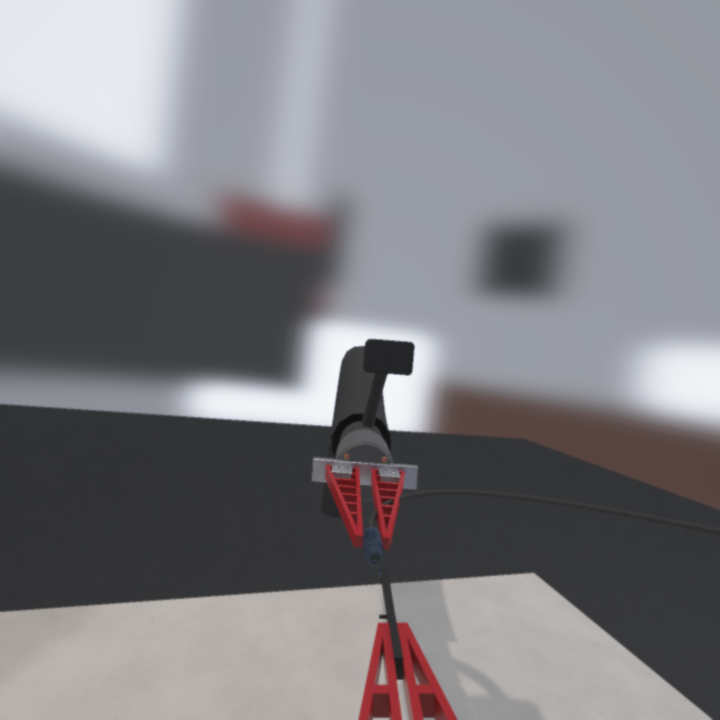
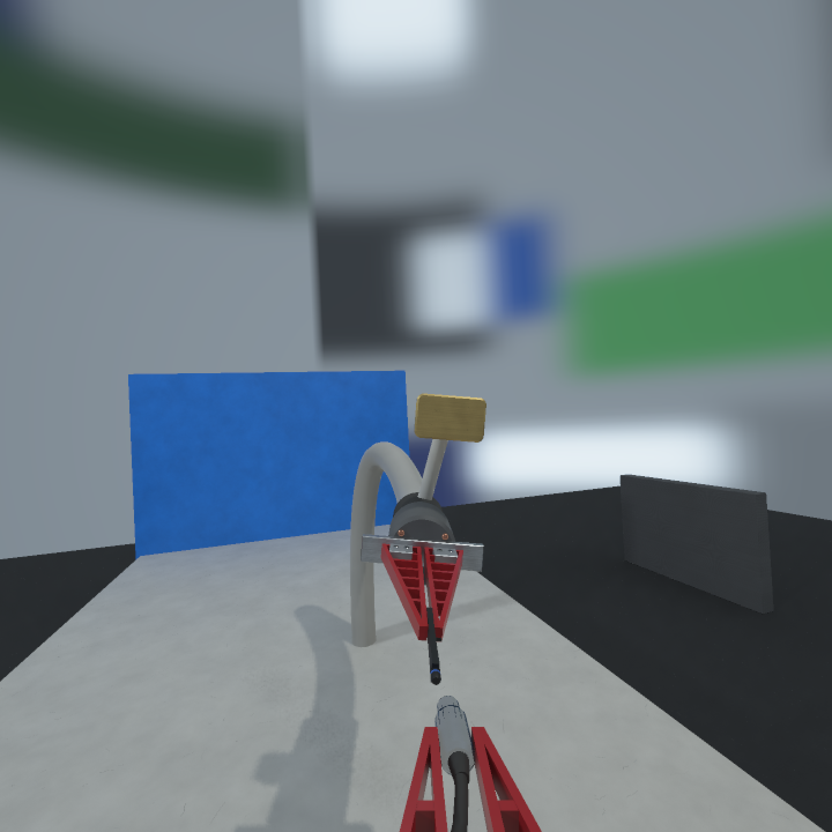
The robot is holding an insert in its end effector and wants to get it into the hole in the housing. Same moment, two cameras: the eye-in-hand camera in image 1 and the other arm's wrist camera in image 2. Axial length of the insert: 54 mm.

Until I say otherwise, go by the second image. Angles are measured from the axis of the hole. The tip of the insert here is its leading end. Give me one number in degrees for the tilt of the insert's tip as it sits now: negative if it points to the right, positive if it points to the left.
+2°

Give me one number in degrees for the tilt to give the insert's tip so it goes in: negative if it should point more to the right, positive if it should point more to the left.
-2°

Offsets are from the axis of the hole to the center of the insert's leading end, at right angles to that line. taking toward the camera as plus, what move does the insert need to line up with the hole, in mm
-1.9 mm

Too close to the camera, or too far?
Too close.

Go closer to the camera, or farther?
Farther.

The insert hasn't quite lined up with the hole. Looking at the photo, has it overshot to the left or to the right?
It has overshot to the left.
